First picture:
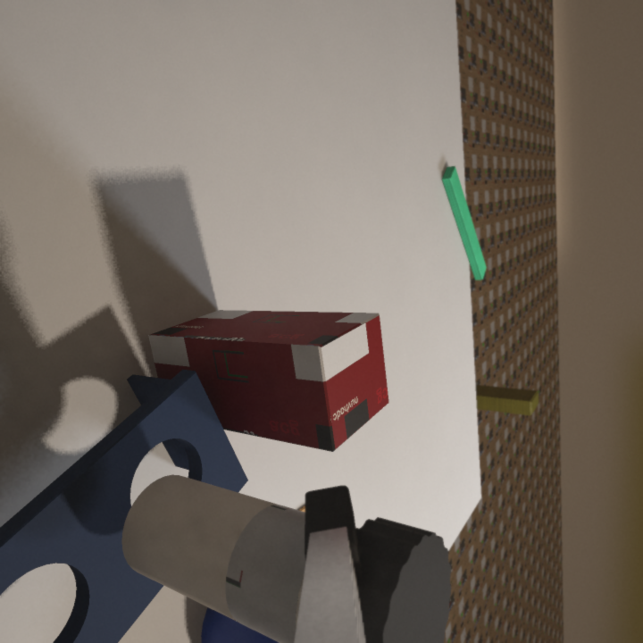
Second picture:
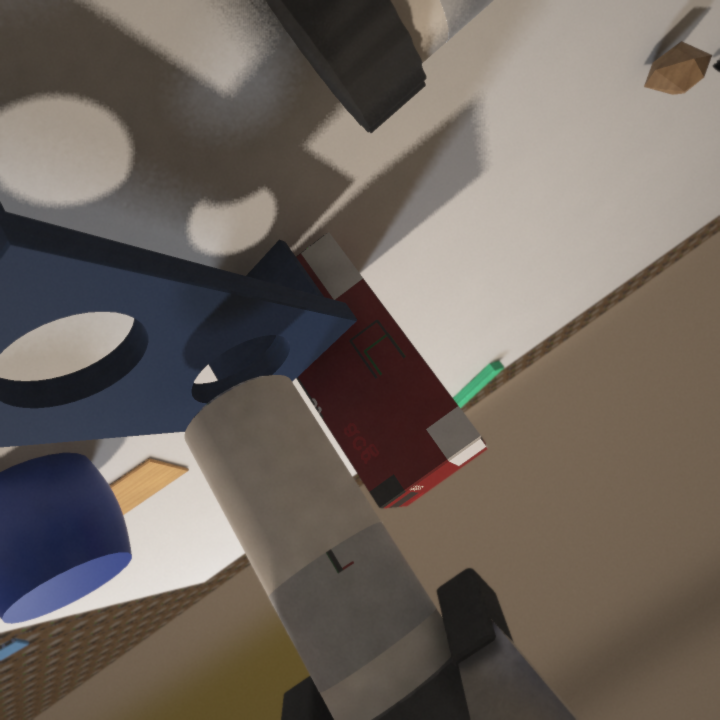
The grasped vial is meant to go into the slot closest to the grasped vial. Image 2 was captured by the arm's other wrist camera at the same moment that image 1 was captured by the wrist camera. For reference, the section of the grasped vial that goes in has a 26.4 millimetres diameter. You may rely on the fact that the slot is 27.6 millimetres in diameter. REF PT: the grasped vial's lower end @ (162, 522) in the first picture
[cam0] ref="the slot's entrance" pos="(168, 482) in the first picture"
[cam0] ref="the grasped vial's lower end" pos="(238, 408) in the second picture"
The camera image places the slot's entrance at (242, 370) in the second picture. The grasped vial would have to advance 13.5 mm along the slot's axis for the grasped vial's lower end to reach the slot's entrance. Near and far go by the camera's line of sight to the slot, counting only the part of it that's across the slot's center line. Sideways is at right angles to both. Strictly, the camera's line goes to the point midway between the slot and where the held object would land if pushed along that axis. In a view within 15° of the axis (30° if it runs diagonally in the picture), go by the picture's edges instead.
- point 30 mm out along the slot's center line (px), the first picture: (238, 504)
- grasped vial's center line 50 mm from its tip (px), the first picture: (307, 578)
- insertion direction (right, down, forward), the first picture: [-0.82, -0.03, 0.57]
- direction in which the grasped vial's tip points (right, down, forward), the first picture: [-0.82, -0.03, 0.57]
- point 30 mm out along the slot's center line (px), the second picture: (302, 469)
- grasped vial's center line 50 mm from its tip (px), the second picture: (359, 614)
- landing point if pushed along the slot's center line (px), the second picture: (211, 361)
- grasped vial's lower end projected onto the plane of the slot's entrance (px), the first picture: (132, 511)
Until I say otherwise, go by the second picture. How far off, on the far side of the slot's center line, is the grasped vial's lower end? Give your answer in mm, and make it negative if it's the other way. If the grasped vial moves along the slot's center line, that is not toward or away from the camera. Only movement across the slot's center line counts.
-13
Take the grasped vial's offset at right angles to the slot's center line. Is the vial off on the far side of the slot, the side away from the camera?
No
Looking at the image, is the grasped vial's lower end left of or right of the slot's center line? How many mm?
left, 5 mm
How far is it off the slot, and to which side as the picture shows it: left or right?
5 mm to the left
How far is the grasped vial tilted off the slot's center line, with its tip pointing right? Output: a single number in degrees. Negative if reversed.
0
